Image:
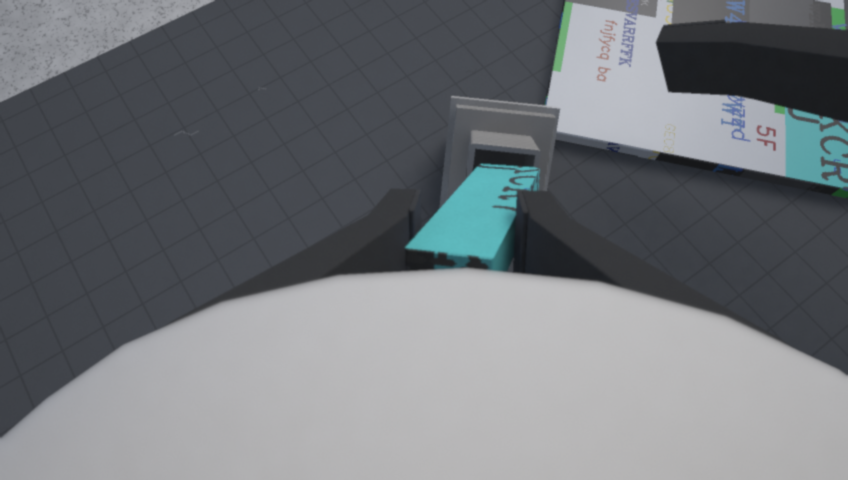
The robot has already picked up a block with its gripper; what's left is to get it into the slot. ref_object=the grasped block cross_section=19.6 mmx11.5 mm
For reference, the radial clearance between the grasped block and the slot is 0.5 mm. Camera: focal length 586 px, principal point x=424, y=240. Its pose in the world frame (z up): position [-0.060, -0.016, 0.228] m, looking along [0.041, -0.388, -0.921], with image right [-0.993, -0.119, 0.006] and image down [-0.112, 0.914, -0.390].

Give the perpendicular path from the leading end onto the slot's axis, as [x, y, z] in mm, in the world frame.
[1.7, -1.4, 1.2]

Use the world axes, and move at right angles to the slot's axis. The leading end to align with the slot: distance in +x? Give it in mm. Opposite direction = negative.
2

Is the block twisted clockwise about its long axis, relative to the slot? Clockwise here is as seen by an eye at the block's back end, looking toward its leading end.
no

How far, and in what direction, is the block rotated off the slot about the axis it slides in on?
6 degrees counterclockwise

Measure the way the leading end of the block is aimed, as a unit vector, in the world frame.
[-0.23, -0.71, -0.67]

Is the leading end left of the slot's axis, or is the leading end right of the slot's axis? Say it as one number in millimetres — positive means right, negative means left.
2

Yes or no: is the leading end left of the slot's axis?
no

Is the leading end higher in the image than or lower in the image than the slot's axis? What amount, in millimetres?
lower, 2 mm

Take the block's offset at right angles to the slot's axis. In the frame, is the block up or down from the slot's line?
It's down from the line in the frame.

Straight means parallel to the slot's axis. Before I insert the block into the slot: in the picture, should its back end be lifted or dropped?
Lifted

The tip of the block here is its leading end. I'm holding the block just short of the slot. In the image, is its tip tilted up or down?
Up

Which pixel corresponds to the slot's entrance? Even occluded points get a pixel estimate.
x=502, y=169

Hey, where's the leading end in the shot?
x=508, y=182

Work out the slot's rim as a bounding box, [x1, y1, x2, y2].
[470, 148, 535, 190]

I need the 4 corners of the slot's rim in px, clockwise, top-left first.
x=475, y=148, x=535, y=154, x=529, y=190, x=470, y=184

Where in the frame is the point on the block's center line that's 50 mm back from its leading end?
x=473, y=237

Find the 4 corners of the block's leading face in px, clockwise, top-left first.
x=479, y=163, x=540, y=167, x=537, y=201, x=479, y=197

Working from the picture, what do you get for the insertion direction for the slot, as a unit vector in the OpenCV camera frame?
[0.08, -0.32, 0.94]

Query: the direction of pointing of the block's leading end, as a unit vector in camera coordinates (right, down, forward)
[0.31, -0.36, 0.88]

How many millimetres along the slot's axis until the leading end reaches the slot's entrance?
Unclear from nearly end-on: about 3 to 25 mm. A look from the side would settle it.

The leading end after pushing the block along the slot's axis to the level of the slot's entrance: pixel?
x=506, y=175

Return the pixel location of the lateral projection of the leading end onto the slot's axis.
x=504, y=176

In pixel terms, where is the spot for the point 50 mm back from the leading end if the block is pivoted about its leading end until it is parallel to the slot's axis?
x=521, y=229
